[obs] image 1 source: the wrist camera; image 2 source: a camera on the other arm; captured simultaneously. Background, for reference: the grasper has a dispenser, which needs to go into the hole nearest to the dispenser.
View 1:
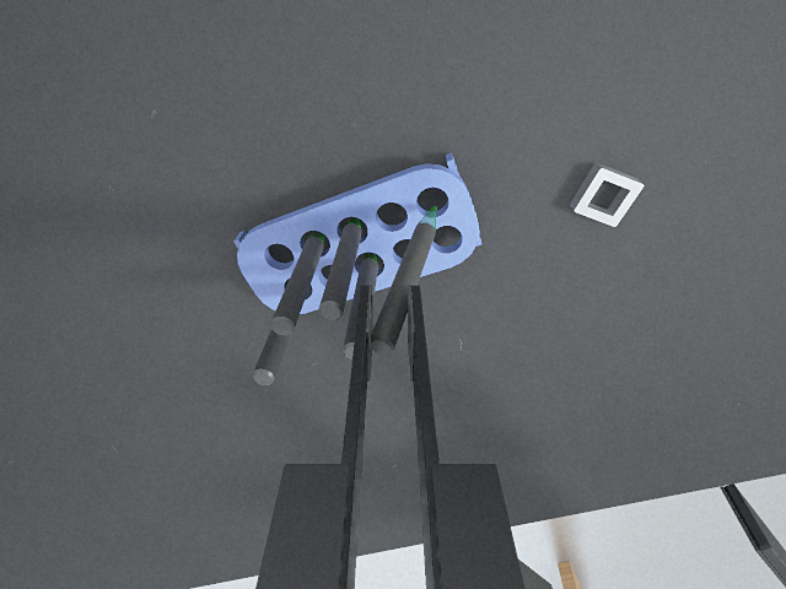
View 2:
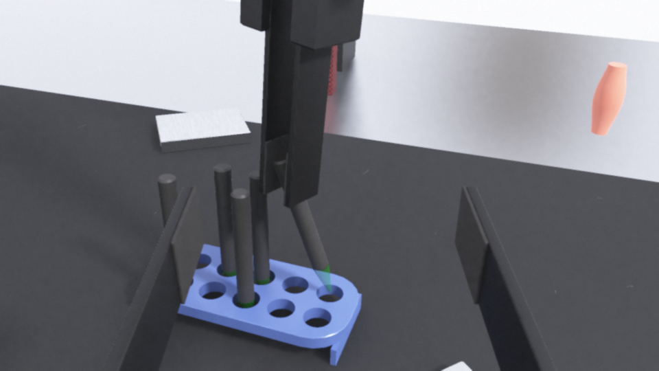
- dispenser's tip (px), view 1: [434, 207]
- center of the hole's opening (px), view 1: [432, 202]
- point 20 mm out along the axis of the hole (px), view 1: [433, 221]
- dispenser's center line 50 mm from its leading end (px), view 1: [406, 279]
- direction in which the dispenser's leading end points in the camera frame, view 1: [0.28, -0.67, 0.69]
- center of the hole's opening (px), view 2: [329, 293]
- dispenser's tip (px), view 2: [329, 291]
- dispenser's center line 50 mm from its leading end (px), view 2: [302, 216]
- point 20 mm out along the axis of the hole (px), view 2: [330, 264]
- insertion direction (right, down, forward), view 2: [-0.03, 0.87, 0.49]
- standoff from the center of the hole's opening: 3 mm
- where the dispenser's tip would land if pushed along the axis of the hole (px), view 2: [329, 294]
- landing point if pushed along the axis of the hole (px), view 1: [434, 204]
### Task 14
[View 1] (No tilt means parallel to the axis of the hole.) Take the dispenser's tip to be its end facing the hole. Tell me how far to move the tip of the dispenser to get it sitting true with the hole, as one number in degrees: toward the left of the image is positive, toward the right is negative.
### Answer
14.3°
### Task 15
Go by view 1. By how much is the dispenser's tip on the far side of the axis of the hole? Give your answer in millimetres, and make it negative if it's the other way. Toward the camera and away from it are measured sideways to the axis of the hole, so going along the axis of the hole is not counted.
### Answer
+1
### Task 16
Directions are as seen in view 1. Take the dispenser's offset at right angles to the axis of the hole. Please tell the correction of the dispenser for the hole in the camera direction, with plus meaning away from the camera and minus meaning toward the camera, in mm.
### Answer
-1 mm
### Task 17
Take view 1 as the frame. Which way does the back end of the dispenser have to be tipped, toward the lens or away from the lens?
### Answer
Toward the lens
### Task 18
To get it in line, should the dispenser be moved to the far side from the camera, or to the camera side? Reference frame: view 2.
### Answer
To the far side from the camera, 1 mm.
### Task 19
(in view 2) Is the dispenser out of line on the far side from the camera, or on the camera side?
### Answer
On the camera side, 1 mm.
